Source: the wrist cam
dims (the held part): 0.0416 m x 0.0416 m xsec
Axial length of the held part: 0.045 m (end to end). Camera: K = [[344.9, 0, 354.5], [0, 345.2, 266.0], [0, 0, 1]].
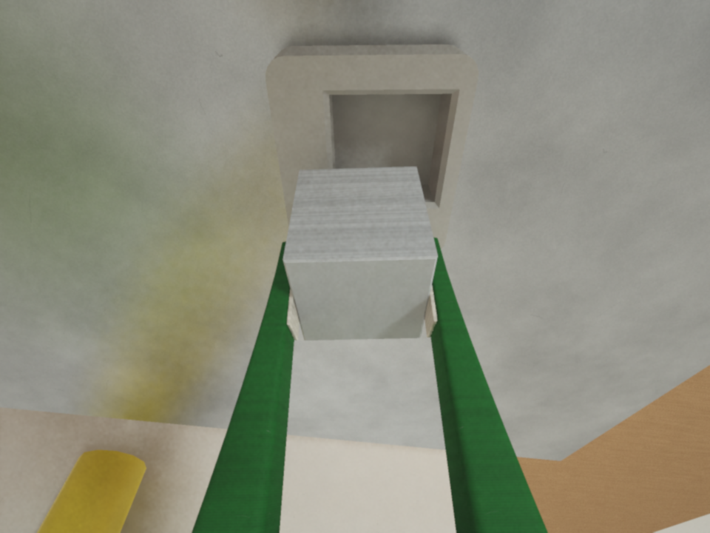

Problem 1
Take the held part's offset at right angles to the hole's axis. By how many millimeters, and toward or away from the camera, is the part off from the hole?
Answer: 17 mm away from the camera.
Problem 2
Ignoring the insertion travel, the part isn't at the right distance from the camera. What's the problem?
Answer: It's too far from the camera.
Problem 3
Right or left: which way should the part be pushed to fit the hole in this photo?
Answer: It should be pushed to the right.
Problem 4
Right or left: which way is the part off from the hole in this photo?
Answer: It's off to the left.
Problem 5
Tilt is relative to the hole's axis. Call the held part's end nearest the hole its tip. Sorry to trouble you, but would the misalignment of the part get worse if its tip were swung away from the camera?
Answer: No
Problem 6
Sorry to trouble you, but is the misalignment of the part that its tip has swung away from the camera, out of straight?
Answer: No
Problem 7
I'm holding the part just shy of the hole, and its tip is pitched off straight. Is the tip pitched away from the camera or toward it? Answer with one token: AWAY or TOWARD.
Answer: TOWARD
